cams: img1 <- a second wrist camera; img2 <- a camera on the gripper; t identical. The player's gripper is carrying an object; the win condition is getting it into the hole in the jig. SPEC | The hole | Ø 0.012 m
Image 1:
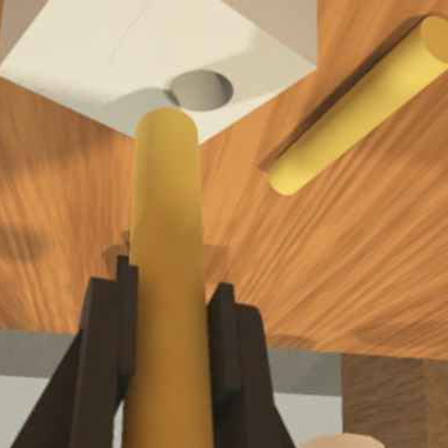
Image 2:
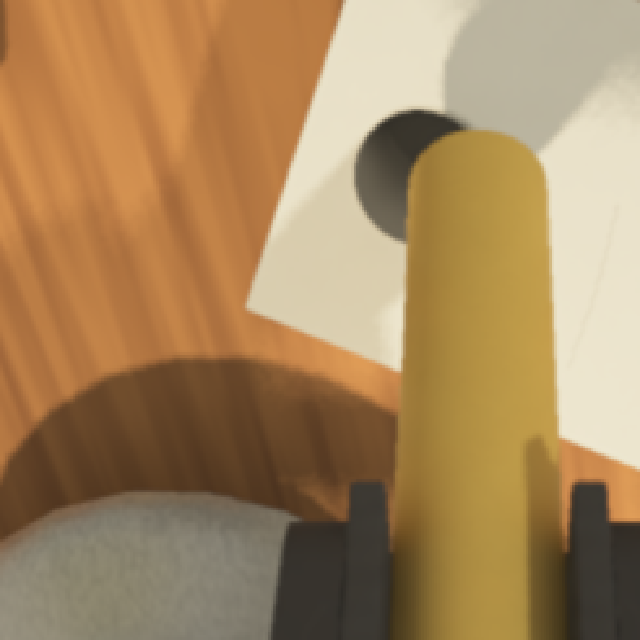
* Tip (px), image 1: (166, 135)
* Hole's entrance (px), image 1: (201, 91)
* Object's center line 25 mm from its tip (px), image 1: (166, 235)
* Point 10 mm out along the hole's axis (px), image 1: (199, 140)
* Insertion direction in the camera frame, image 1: [0.05, -0.97, 0.22]
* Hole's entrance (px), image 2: (420, 179)
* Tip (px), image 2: (478, 190)
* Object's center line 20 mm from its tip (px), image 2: (478, 360)
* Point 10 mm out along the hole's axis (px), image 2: (410, 213)
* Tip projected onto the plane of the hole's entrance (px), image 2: (483, 160)
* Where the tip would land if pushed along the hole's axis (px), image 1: (168, 91)
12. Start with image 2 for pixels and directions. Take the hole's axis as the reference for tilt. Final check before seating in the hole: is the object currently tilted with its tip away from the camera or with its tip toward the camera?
It is tilted with its tip 20° toward the camera.
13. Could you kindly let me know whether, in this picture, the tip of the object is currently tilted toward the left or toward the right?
The tip is tilted toward the left.
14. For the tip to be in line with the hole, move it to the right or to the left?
Left
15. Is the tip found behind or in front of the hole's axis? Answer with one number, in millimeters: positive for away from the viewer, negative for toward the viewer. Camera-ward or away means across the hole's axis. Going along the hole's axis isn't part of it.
-3.1
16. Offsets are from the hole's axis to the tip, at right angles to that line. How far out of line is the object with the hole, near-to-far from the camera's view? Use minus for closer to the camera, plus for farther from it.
-3.1 mm
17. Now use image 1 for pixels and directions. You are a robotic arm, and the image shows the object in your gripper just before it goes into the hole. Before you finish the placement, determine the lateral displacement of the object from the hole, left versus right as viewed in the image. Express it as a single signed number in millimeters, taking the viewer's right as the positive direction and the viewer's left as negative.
-6.0 mm
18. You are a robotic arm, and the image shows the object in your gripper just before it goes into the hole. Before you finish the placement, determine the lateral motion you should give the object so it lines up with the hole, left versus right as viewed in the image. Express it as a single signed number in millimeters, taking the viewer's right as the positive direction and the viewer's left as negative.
+6.0 mm
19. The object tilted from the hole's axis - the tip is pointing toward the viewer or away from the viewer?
Away
